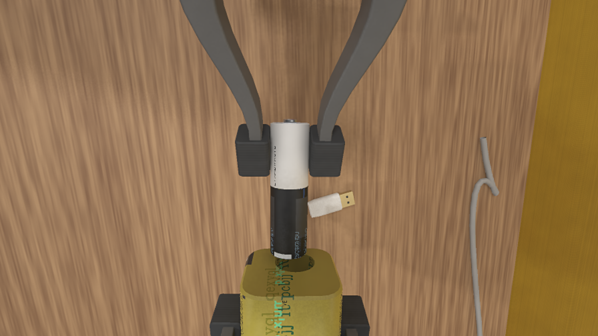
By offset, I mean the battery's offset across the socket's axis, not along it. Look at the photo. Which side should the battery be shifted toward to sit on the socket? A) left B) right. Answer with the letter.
B
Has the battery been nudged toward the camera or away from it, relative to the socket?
Away from it
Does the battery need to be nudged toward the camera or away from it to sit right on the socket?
Toward it
